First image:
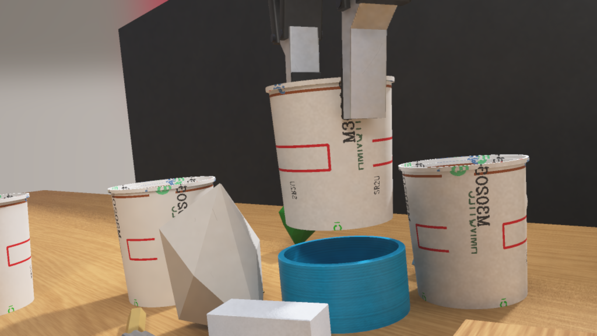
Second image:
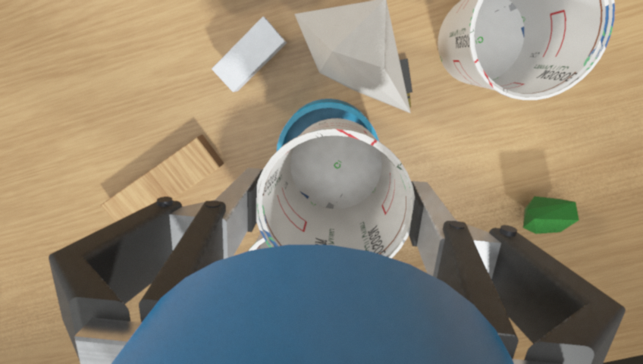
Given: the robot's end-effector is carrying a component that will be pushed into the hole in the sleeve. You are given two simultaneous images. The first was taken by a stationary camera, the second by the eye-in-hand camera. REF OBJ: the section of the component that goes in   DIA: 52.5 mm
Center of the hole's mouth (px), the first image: [340, 249]
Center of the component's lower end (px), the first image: [339, 218]
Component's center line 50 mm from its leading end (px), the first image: [331, 117]
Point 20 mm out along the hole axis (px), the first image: [337, 208]
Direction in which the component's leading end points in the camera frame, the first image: [0.08, 0.99, 0.09]
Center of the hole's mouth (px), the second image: [328, 155]
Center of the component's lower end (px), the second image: [335, 166]
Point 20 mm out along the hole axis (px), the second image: [328, 163]
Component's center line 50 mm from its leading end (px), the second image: [334, 195]
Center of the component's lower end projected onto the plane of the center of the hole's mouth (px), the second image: [335, 160]
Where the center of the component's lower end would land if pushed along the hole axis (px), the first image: [341, 246]
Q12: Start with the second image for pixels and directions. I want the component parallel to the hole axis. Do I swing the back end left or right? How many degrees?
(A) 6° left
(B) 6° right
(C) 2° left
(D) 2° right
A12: D
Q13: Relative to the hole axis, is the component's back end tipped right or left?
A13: Left
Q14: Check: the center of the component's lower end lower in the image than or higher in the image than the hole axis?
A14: Lower
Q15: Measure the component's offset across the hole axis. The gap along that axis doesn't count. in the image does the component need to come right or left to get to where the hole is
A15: left
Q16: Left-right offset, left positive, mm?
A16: -4.2 mm
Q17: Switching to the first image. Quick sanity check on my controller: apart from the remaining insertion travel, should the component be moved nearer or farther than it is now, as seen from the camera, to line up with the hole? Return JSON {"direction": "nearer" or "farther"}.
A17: {"direction": "nearer"}
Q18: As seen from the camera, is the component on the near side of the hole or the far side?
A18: far
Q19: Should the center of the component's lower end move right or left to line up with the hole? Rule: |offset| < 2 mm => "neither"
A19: neither
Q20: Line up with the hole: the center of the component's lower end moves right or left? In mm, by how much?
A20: Left, 0.5 mm
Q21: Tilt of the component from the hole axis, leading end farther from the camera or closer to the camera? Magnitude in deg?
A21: Farther, 2°
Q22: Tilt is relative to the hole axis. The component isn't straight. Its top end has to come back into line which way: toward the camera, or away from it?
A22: away
